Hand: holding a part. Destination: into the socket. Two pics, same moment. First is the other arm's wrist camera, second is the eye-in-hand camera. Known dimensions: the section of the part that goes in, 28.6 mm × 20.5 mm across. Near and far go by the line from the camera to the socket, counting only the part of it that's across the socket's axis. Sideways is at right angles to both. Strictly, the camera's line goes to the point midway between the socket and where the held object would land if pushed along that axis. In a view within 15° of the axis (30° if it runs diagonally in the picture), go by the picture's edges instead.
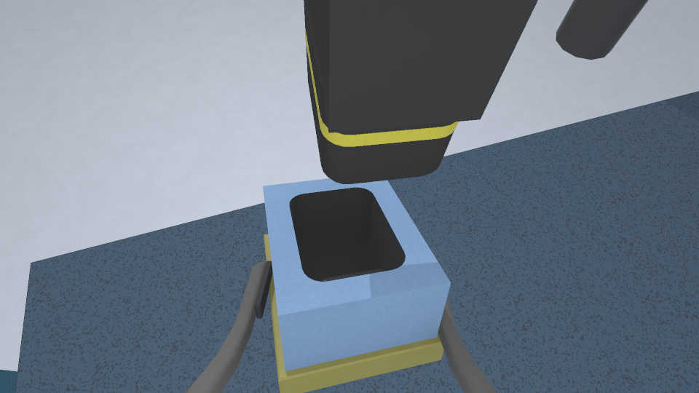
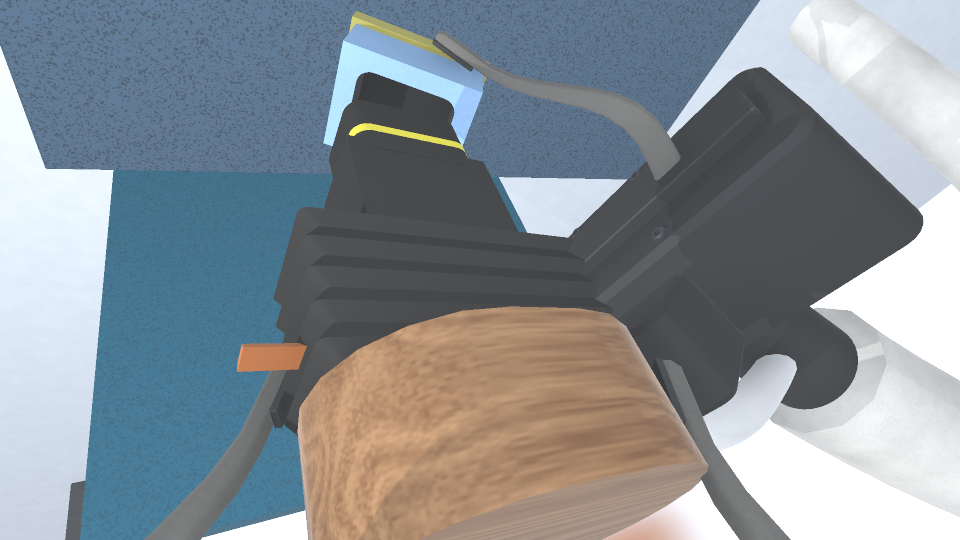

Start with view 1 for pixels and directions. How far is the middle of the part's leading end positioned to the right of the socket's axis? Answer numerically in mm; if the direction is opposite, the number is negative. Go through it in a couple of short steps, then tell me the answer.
Leading end at x=369, y=121, socket at x=342, y=227
Gap along the axis ≈ 24.7 mm
Pushed straight in, it lands at x=363, y=223
Its miss has a component of 20.3 px to the right
Scale that way ≈ 4.5 px/mm
Offset = 20.3 / 4.5 = 4.5 mm
So: 4.5
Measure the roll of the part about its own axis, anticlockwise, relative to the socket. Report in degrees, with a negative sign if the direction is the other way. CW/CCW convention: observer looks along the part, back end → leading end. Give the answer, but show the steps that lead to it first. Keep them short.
Across its leading end, its midline runs from x=317, y=125 to x=419, y=116
Matched to the socket, that would run from x=317, y=128 to x=418, y=114
So it's rolled about 4° clockwise
So: -4
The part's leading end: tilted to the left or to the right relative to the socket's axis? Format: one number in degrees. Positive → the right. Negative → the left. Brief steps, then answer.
Leading end at x=369, y=121
10 mm back along its center line: x=375, y=77
If it were straight, that would be at x=372, y=66
The difference has a component of 2.4 px to the right
At about 5.99 px/mm, that's 2.4 / 5.99 = 0.4 mm
Its back end leans asin(0.4 / 10) = 2° that way, so its leading end points to the left
So: -2
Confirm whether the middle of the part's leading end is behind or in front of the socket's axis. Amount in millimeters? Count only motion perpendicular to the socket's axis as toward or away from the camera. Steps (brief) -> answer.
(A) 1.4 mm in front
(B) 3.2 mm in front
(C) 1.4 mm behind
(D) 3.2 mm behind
View 1: leading end at x=369, y=121, socket at x=342, y=227
View 2: leading end at x=391, y=142, socket at x=400, y=118
Let g be the gap along the axis, d the offset away from view 1's camera, and s the offset to the right in view 1
s ≈ 4.5 mm
In view 1 it looks 19.7 mm out along the axis: 0.77 g + 0.64 d - 0.02 s = 19.7
In view 2 it looks -0.2 mm across the axis (right is positive): -0.97 d + 0.25 s = -0.2
Solving: g = 24.6 mm, d = 1.4 mm
So: C
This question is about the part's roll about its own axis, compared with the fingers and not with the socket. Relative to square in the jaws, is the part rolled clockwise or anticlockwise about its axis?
clockwise
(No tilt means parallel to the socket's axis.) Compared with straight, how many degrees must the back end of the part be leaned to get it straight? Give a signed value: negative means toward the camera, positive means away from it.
+22°
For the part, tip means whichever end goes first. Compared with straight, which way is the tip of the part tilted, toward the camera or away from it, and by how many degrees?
Away from the camera, 22°
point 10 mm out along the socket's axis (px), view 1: x=343, y=189
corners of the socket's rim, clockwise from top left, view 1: x=287, y=195, x=368, y=185, x=412, y=266, x=305, y=285
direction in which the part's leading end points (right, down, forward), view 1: [-0.05, 0.55, 0.83]
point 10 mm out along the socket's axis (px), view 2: x=395, y=133
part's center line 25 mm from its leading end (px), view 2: x=414, y=208
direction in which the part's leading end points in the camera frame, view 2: [-0.31, -0.74, 0.60]
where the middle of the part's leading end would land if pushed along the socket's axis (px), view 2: x=404, y=104
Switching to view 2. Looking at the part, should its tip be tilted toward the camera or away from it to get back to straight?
away
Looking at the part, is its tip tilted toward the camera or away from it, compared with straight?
toward
